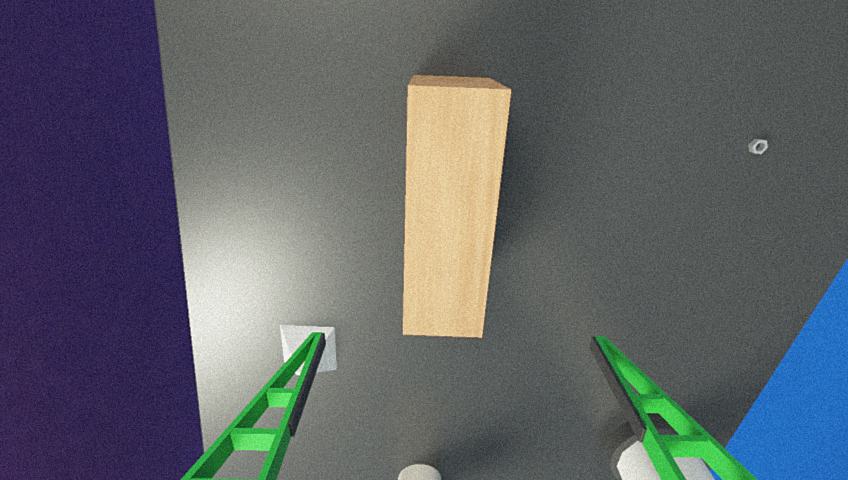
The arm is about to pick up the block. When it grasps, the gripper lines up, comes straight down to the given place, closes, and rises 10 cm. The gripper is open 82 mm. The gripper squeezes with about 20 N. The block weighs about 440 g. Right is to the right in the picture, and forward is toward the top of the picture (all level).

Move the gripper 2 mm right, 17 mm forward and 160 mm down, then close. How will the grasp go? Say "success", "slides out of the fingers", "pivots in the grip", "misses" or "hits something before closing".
success

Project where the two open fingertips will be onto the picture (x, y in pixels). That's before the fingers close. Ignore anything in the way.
(382, 157) and (510, 159)
